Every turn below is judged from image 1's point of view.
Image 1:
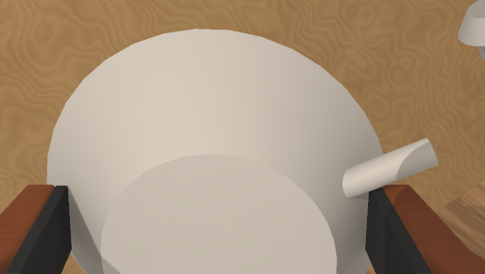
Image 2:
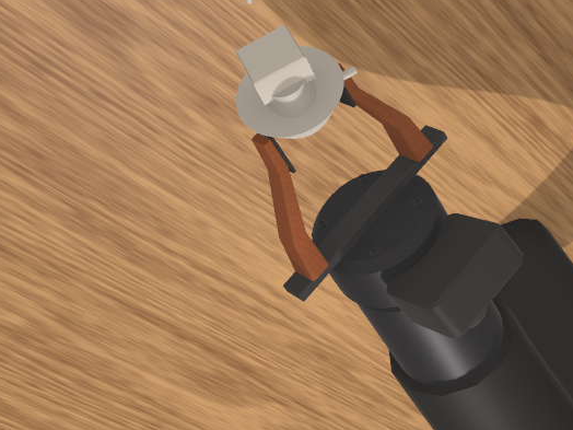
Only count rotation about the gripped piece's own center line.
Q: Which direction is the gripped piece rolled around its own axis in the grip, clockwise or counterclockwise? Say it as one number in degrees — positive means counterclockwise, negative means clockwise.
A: 25
